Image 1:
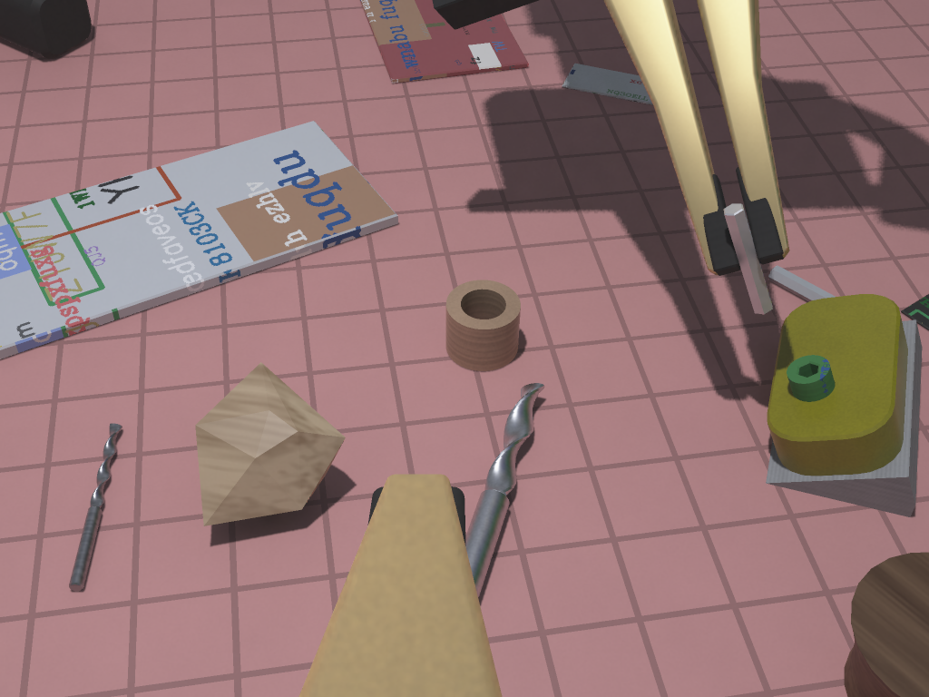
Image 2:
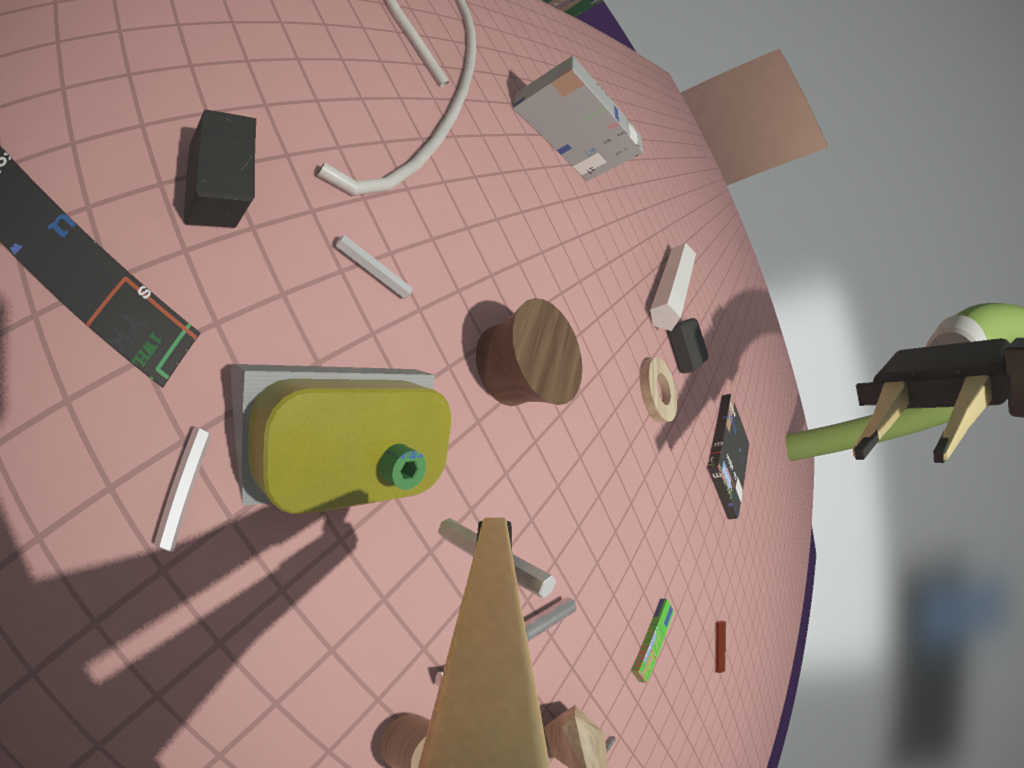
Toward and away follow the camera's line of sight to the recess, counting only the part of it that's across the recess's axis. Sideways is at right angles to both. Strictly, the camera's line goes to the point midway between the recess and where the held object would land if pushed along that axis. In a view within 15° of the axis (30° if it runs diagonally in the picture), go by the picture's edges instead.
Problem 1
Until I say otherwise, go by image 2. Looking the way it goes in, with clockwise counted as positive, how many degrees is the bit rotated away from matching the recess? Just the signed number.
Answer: -13
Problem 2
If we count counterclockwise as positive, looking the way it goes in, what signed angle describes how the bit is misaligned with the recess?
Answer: 13°
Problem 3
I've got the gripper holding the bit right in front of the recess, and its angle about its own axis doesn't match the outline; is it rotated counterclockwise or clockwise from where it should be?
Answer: It's rotated 13° counterclockwise from where it should be.
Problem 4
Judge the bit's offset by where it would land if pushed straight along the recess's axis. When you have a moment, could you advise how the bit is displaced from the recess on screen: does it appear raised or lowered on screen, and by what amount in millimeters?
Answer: Lowered, 8 mm
